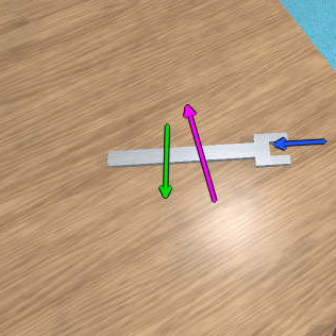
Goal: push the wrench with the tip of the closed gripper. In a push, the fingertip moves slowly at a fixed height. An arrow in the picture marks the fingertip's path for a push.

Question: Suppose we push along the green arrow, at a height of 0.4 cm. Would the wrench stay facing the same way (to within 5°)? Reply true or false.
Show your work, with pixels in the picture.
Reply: The push goes from (167, 125) to (165, 196).
In the picture, it goes mostly down.
The center of mass is at (207, 153).
The push's line passes left of the center of mass.
Pushing down, left of the center of mass, turns it counterclockwise.
Answer: false
